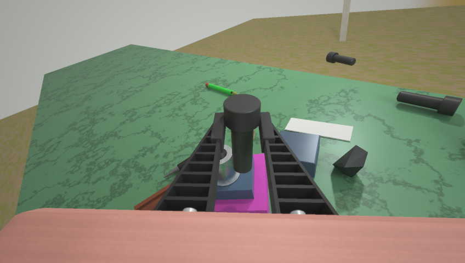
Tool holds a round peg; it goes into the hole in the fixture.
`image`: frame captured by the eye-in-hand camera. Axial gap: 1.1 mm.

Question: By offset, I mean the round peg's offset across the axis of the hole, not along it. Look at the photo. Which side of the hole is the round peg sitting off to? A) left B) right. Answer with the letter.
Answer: B
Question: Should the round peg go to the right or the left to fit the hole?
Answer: It should go to the left.
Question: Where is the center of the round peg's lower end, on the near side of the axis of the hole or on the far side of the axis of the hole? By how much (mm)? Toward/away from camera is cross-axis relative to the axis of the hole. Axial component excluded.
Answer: near side, 25 mm
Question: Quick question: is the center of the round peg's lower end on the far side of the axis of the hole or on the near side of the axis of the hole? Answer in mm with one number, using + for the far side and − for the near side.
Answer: -25
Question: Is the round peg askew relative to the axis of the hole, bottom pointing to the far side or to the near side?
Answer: far side
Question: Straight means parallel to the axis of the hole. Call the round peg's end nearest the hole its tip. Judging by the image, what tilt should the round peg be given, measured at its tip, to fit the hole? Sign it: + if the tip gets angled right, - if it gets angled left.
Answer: 9°
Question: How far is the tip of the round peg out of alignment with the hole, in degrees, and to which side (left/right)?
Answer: 9 degrees, left
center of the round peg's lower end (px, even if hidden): [242, 167]
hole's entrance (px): [218, 154]
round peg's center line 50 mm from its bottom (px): [242, 114]
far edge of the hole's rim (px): [217, 148]
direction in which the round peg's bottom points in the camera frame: [0.05, 0.79, 0.61]
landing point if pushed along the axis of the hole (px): [242, 168]
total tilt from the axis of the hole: 10°
